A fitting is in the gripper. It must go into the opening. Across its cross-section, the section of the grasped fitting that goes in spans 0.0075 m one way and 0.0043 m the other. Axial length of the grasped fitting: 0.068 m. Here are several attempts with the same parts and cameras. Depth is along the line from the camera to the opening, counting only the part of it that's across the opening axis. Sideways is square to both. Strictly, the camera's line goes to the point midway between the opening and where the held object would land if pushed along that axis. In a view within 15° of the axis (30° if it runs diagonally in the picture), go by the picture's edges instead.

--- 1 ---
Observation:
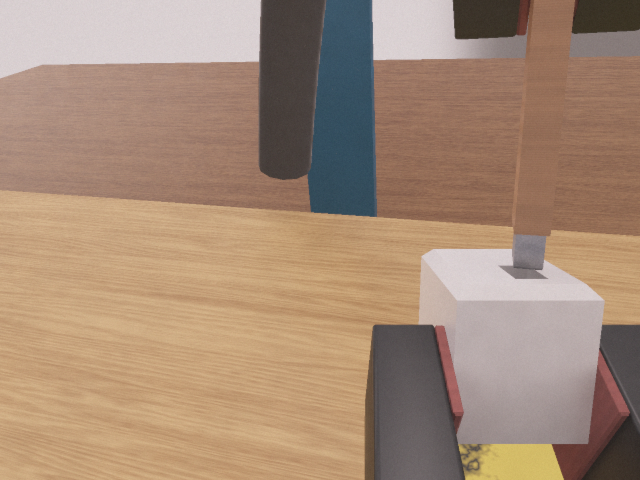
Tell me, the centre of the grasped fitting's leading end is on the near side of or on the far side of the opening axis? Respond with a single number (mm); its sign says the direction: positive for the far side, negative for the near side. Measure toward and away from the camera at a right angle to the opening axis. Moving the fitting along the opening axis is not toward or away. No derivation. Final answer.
1.5

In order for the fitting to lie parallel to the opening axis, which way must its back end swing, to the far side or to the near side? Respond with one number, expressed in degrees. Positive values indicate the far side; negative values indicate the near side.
2

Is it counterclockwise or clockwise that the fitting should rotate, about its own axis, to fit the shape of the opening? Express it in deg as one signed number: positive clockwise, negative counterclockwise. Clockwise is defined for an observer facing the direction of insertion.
-18

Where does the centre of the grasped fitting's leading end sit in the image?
(526, 262)

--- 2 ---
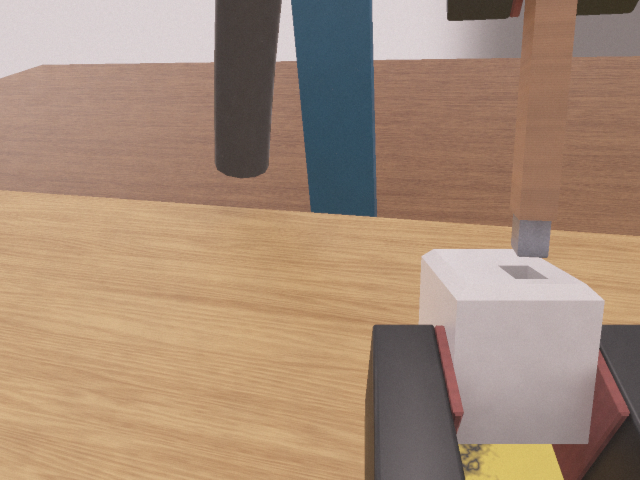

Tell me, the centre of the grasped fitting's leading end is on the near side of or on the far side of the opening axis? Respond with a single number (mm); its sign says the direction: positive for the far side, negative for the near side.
-1.8

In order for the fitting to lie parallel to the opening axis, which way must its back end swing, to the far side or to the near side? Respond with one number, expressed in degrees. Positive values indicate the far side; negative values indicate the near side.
0

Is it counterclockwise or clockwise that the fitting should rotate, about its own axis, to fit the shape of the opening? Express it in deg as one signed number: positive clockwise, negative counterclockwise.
-13

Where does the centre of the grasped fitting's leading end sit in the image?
(528, 252)

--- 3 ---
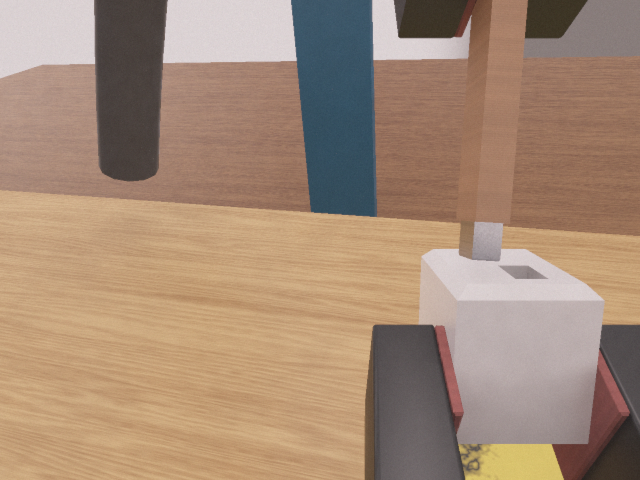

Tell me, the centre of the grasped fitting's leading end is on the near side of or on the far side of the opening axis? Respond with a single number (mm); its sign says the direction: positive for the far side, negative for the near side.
-2.6

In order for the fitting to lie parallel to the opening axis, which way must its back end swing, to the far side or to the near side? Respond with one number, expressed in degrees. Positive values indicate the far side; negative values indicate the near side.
-9

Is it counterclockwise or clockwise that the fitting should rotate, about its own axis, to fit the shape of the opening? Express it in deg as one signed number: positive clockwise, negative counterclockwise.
0

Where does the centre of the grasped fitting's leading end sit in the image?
(478, 258)
